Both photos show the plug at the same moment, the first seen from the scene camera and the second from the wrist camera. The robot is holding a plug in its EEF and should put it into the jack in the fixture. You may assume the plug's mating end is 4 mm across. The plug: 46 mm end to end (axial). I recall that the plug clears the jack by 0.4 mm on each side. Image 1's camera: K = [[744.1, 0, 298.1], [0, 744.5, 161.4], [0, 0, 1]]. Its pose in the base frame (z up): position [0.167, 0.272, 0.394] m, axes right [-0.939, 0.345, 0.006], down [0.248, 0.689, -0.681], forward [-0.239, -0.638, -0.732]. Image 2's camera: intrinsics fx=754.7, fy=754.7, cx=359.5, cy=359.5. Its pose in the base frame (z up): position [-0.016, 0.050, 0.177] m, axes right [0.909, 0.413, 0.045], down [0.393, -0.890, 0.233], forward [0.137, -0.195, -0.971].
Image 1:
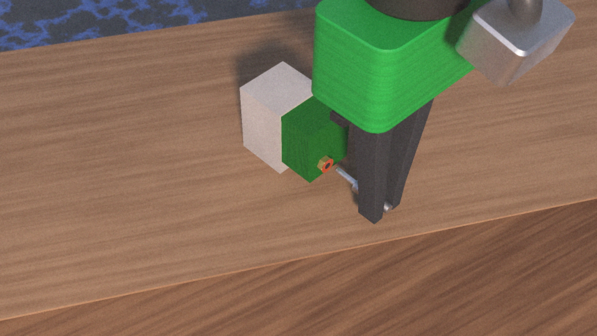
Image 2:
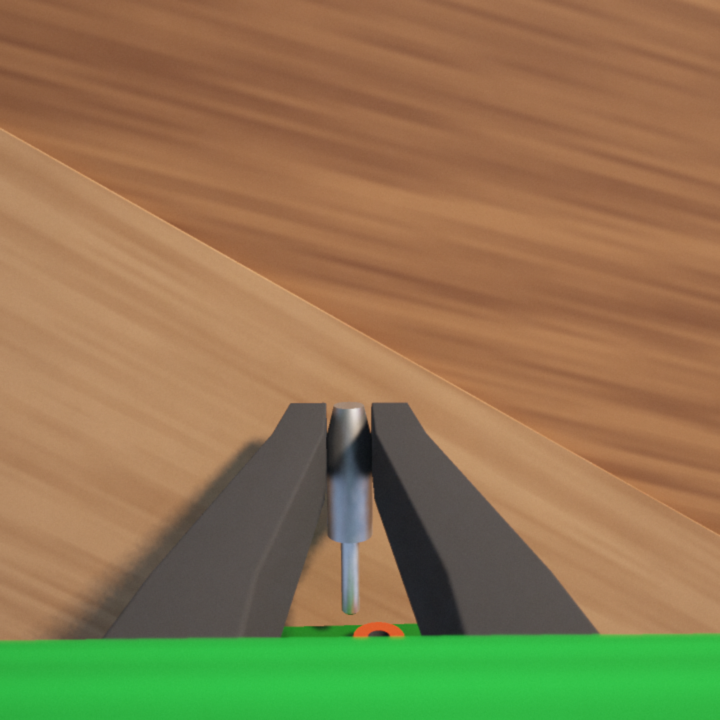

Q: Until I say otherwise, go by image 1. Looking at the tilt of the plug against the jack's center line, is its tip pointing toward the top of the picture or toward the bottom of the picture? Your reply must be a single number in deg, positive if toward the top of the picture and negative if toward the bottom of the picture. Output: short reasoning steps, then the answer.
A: Tip at (336, 168)
30 mm back along its center line: (370, 195)
If it were straight, that would be at (370, 193)
The difference has a component of 1.2 px toward the bottom of the picture
At about 1.55 px/mm, that's 1.2 / 1.55 = 0.8 mm
Its rear end leans asin(0.8 / 30) = 2° that way, so its tip points toward the top of the picture
Answer: 2
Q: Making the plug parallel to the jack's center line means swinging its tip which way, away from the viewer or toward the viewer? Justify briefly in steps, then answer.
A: If it were straight, the plug would be seen about 64° from end-on
It's seen about 66° from end-on
Its rear end leans 66 - 64 = 2° away from the viewer, so its tip points toward the viewer
Answer: Away
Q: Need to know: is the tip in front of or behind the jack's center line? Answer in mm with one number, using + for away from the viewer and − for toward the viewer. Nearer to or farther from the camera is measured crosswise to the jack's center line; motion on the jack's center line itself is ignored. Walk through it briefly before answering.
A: Image 1: tip at (336, 168), jack at (327, 165)
Image 2: tip at (350, 611), jack at (378, 636)
Let g be the gap along the axis, d the offset away from image 1's camera, and s the offset downward in image 1
s ≈ -1.8 mm
In image 1 it looks 6.0 mm out along the axis: 0.89 g + 0.45 d = 6.0
In image 2 it looks -6.2 mm across the axis (right is positive): -0.63 d + 0.78 s = -6.2
Solving: g = 2.9 mm, d = 7.6 mm
Answer: 7.6
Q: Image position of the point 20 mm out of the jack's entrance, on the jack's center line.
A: (349, 182)
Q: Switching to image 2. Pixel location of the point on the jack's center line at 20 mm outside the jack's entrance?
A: (379, 550)
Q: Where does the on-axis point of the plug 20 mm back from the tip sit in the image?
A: (349, 525)
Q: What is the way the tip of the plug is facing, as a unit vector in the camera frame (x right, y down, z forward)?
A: [0.01, 0.98, 0.18]
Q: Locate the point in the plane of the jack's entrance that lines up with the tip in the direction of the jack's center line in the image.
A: (350, 623)
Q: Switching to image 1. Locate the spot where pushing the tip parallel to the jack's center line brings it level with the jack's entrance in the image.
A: (333, 166)
